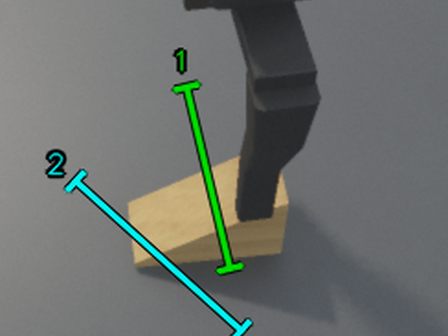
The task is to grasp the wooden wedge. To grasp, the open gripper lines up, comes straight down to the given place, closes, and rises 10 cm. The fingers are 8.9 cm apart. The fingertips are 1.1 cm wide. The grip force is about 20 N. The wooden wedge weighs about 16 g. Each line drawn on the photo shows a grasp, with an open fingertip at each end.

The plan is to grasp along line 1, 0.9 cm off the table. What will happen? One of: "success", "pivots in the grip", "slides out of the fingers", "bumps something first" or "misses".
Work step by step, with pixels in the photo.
Open fingertips: [186, 87] and [230, 268]
Way in: clear.
The fingers overlap it by 1.4 cm from their tips.
Width at the pads: 2.7 cm
Once gripped, the pads press on it head-on.
Weight: about 16 g
Center of mass: [224, 211], 0.3 cm horizontally from the middle of where it's gripped
The pads can hold that.
Answer: success
